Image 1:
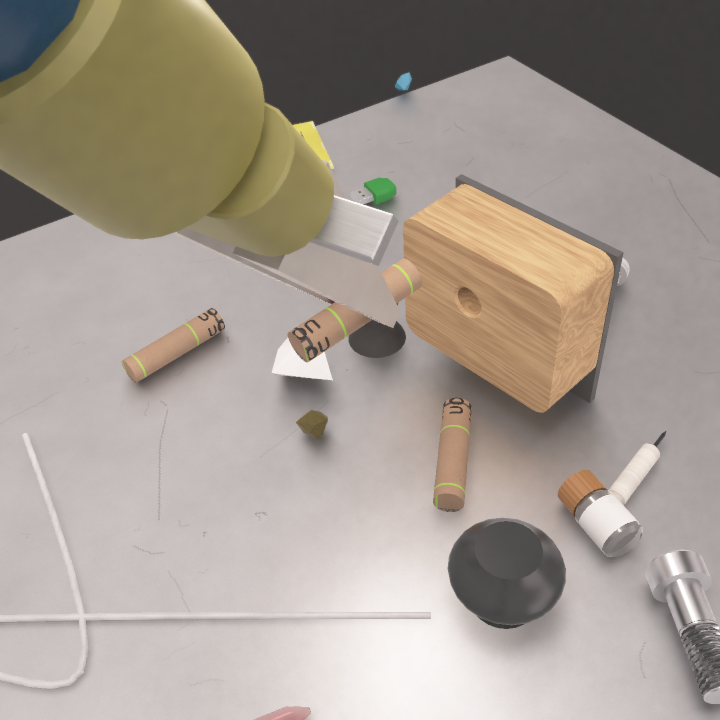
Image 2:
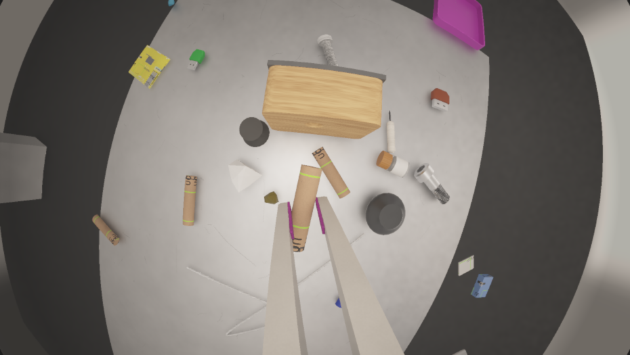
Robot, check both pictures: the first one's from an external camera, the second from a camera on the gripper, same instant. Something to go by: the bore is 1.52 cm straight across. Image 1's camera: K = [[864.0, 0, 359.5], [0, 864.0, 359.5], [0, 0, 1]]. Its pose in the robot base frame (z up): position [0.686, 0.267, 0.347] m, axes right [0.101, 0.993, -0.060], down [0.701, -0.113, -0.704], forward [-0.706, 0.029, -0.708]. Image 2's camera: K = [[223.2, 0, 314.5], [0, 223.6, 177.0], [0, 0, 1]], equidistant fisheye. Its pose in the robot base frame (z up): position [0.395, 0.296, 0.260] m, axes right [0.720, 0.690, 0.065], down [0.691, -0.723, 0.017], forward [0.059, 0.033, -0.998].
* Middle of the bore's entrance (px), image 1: (467, 302)
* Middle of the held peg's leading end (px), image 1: (411, 273)
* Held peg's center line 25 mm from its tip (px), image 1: (366, 302)
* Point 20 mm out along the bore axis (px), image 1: (439, 323)
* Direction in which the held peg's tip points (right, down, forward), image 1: [0.78, -0.53, 0.32]
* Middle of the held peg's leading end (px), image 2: (311, 166)
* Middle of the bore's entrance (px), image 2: (314, 125)
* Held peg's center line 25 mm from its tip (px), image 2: (304, 201)
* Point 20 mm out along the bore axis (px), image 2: (312, 147)
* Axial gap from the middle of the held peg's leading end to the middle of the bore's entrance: 38.4 mm
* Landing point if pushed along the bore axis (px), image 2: (317, 112)
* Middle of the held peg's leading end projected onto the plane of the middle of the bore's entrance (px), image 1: (469, 233)
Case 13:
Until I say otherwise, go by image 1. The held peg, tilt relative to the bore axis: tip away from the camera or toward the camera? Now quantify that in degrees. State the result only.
8.6° toward
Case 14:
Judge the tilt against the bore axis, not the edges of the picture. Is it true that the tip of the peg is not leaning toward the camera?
No
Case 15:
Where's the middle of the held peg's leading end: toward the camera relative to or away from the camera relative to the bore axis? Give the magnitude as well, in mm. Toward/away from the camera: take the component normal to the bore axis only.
32.6 mm toward
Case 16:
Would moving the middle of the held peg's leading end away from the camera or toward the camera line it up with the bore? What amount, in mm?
32.6 mm away
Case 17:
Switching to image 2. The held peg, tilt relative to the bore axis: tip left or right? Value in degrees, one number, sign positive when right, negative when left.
6.8
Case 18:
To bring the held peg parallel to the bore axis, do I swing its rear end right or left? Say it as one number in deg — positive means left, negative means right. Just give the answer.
-6.8
